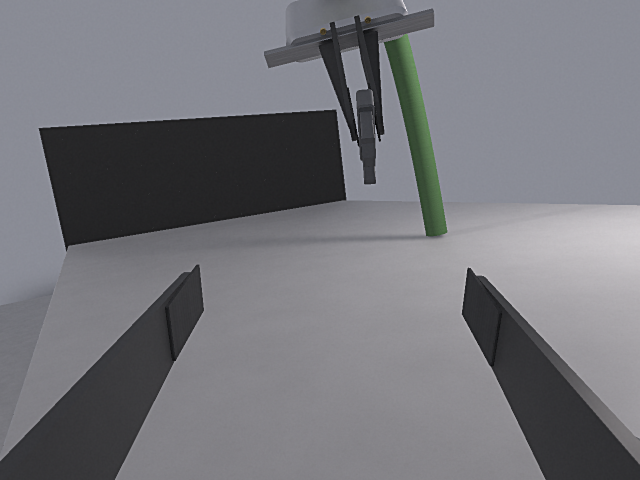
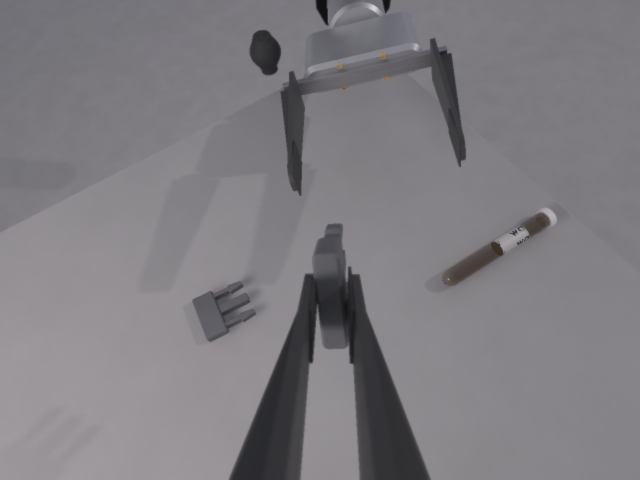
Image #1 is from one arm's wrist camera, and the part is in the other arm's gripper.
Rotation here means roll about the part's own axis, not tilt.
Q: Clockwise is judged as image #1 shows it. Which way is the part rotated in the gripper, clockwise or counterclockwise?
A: Clockwise
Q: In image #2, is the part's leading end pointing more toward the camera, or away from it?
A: Away
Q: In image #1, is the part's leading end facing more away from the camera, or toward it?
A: Toward
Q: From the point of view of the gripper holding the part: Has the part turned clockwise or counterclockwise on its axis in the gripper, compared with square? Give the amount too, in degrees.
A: Counterclockwise, 6°
